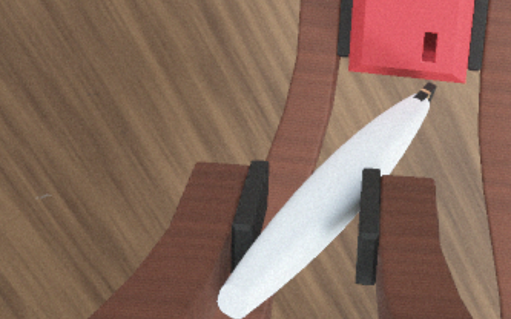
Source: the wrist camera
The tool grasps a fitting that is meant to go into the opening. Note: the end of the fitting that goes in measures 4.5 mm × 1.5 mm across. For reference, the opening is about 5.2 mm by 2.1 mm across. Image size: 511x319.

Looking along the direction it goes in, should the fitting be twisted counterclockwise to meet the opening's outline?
Yes.

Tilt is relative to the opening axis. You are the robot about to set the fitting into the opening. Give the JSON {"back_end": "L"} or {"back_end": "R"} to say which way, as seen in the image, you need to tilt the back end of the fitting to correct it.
{"back_end": "R"}

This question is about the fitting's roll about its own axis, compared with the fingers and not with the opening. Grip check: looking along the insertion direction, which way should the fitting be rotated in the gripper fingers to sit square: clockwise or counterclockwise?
Counterclockwise

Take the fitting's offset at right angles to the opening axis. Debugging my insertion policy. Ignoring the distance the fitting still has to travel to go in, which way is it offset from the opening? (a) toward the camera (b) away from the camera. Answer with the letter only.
b
